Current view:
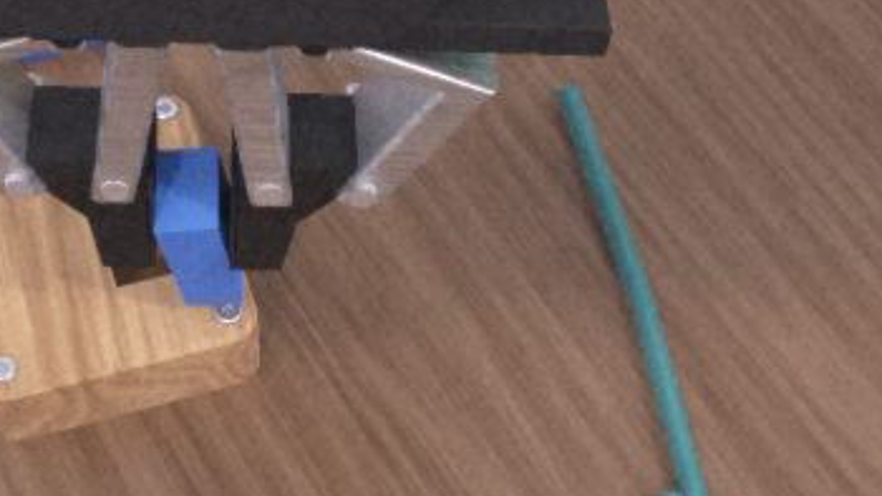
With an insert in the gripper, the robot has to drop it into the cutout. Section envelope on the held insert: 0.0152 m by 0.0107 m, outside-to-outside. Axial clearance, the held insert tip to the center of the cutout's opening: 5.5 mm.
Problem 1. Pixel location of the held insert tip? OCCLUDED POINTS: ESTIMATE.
[215, 267]

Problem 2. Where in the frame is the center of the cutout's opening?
[136, 245]

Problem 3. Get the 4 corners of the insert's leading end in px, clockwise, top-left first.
[187, 231], [243, 228], [243, 303], [187, 306]

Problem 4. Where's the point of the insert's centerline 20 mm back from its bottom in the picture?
[199, 224]

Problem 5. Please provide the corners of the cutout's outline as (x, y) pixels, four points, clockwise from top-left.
[97, 219], [156, 204], [176, 272], [116, 287]

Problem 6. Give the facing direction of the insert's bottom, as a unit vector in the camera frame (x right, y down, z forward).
[0.09, 0.36, 0.93]

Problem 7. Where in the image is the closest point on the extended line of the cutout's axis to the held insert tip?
[134, 230]

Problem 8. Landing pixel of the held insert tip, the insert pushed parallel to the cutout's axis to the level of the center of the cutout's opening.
[216, 282]

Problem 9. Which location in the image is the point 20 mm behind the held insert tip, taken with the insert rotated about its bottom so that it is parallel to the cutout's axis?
[209, 207]

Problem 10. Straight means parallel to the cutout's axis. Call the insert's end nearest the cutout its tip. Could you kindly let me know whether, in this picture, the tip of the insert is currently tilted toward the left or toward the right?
The tip is tilted toward the right.

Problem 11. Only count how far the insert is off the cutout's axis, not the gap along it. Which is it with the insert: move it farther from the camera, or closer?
Move it farther from the camera, 10.7 mm.

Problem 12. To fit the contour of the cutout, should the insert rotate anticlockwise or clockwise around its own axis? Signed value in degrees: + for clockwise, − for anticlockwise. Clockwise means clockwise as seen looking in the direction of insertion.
-15.6

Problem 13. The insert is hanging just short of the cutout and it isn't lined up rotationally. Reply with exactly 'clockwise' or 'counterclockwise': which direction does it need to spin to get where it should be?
counterclockwise

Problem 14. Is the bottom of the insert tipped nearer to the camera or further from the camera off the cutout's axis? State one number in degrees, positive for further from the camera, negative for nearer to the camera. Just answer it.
8.3

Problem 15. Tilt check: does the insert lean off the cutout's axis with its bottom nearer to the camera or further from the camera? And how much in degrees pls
8.3° further
